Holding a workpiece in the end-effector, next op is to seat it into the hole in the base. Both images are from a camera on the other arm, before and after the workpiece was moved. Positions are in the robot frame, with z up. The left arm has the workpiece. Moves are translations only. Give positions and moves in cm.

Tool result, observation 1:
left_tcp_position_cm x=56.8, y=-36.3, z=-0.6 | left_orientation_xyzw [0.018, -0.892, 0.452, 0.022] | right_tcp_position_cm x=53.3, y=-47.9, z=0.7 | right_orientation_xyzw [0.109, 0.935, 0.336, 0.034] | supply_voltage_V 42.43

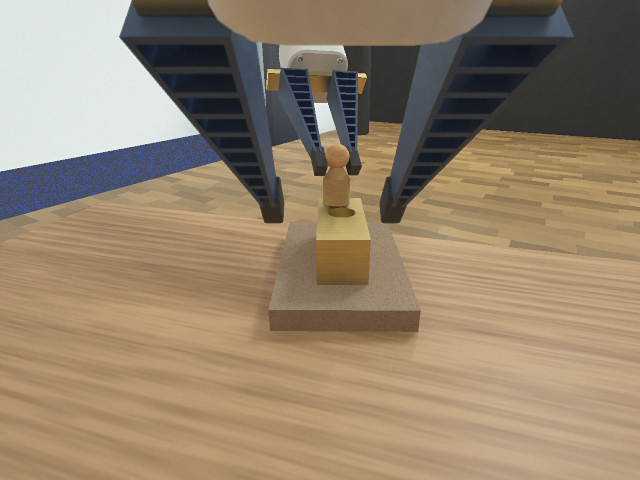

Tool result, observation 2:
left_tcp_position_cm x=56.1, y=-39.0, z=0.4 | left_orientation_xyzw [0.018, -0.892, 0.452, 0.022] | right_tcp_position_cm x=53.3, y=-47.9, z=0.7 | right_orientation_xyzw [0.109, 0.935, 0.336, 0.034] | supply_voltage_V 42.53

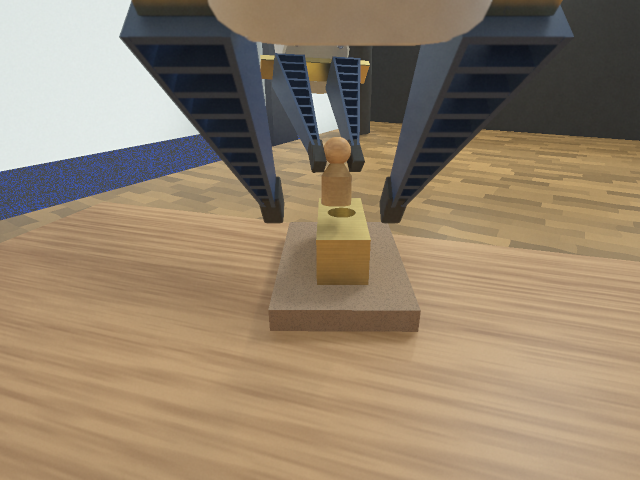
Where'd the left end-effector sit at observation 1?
x=56.8, y=-36.3, z=-0.6
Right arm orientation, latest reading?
[0.109, 0.935, 0.336, 0.034]
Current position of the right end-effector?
x=53.3, y=-47.9, z=0.7
